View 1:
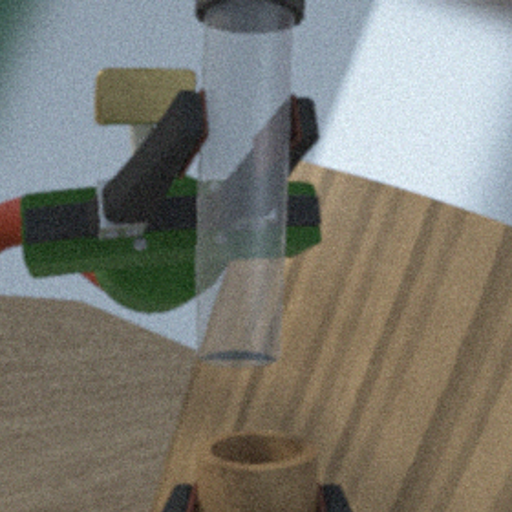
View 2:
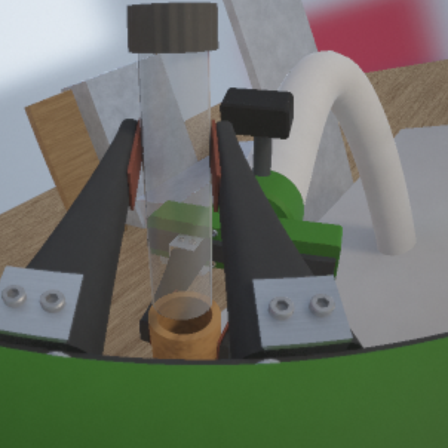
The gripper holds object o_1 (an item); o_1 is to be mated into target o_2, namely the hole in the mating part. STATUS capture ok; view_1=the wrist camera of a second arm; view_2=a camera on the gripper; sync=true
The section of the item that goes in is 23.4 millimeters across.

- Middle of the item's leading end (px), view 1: x=238, y=359
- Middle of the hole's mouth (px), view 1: x=257, y=448
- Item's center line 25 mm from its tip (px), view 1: x=240, y=269
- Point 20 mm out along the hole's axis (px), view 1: x=256, y=373
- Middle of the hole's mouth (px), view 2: x=184, y=314
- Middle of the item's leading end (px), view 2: x=182, y=303
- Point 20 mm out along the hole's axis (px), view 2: x=182, y=282
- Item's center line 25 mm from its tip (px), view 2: x=180, y=250
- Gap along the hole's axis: 21.6 mm
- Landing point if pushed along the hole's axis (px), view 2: x=184, y=338
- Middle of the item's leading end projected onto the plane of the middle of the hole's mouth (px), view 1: x=239, y=432
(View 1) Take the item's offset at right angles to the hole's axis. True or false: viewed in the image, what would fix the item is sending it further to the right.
True
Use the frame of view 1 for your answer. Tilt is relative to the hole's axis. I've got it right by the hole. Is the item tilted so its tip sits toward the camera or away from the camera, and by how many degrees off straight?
Tip away from the camera, 6°
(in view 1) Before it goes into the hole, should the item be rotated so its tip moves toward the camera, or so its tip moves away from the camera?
It should be rotated so its tip moves toward the camera.
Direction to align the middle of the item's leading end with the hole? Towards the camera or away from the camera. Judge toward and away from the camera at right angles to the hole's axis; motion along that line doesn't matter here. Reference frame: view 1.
Towards
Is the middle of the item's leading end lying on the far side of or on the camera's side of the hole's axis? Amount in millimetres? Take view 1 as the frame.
14.1 mm to the far side
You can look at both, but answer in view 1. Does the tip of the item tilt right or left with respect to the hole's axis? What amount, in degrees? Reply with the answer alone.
2° left
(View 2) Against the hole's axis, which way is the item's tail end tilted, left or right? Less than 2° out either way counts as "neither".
neither
